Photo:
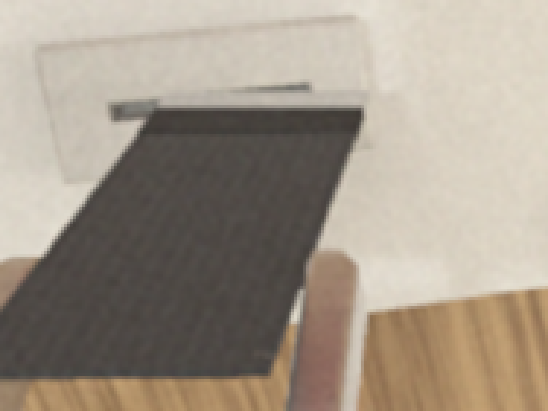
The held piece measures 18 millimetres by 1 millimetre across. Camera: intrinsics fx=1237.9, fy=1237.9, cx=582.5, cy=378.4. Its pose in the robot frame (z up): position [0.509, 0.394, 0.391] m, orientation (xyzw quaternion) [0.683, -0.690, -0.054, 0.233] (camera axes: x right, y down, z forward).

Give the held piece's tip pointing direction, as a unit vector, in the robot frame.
[0.15, -0.22, -0.97]
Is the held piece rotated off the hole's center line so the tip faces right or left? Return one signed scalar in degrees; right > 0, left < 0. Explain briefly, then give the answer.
Tip at [269, 96]
30 mm back along its center line: [186, 242]
If it were straight, that would be at [279, 180]
The difference has a component of 100.3 px left
At about 15.06 px/mm, that's 100.3 / 15.06 = 6.7 mm
Its back end leans asin(6.7 / 30) = 13° that way, so its tip points right
Answer: 13
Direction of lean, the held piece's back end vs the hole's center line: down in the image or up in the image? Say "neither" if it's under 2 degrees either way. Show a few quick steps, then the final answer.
Tip at [269, 96]
30 mm back along its center line: [186, 242]
If it were straight, that would be at [279, 180]
The difference has a component of 59.4 px down in the image
At about 14.2 px/mm, that's 59.4 / 14.2 = 4.2 mm
Its back end leans asin(4.2 / 30) = 8° that way, so its tip points up in the image
Answer: down
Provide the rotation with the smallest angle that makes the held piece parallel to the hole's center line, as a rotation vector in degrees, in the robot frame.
[13, 9, 0]
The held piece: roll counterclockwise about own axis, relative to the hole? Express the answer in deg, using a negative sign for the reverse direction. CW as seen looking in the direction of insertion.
-3
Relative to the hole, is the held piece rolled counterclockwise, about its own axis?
no
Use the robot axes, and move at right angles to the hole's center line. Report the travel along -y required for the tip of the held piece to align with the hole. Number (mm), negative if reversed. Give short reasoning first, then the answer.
Move right ≈ -5.4 mm, along [0.04, -1.00, 0.00]
Move down in the image ≈ 1.8 mm, along [-1.00, -0.04, 0.00]
y: -5.4 × -1.0 + 1.8 × -0.04 = 5.3 mm
Answer: -5.3
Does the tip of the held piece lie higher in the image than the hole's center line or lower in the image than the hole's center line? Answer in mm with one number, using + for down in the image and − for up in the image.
-1.8
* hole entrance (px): [211, 103]
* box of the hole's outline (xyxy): [106, 83, 312, 123]
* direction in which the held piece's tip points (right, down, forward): [-0.02, -0.53, 0.85]
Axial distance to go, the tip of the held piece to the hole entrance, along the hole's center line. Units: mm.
Unclear when looking along the axis: about 0 to 10 mm. A look from the side would settle it.
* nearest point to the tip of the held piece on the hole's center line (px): [210, 119]
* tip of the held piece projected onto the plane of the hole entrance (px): [267, 81]
